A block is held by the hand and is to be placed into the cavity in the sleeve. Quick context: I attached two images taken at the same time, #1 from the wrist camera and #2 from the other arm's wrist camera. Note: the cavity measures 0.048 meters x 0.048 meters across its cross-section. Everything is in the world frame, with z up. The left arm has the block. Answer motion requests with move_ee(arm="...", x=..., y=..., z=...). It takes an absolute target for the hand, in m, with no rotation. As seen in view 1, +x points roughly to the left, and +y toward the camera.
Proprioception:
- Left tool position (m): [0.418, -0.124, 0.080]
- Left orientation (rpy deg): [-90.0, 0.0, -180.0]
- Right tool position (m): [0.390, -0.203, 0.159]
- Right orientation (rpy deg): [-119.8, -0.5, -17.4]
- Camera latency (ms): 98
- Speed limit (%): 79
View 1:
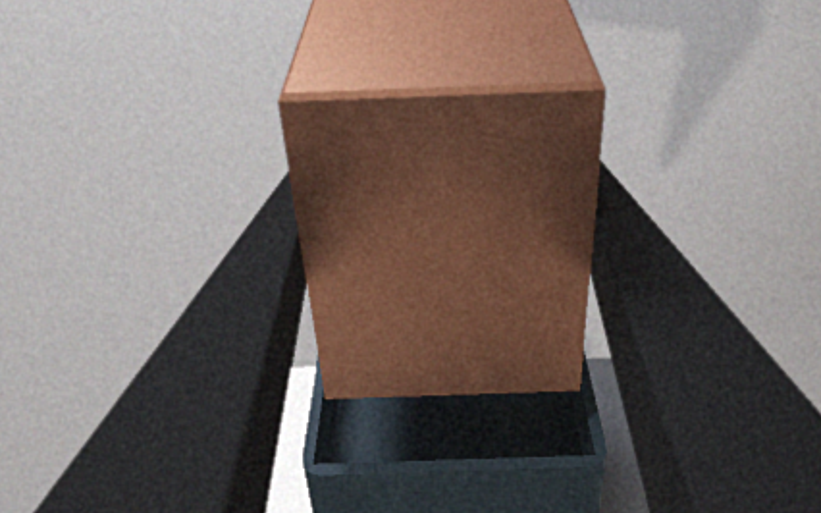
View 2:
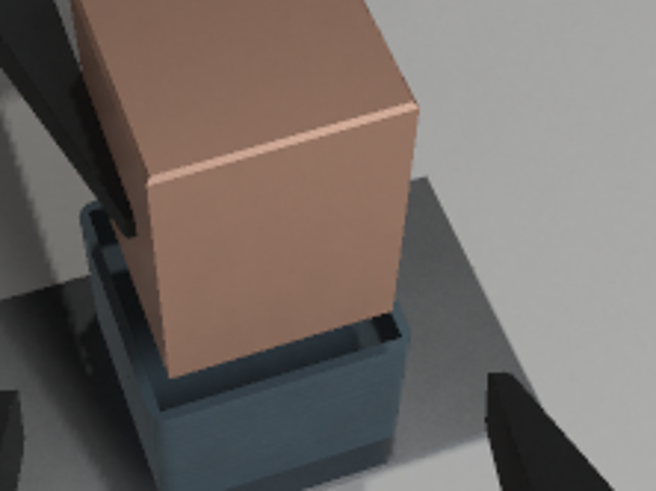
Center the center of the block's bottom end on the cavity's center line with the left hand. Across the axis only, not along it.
move_ee(arm="left", x=0.418, y=-0.122, z=0.080)
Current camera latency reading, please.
98 ms
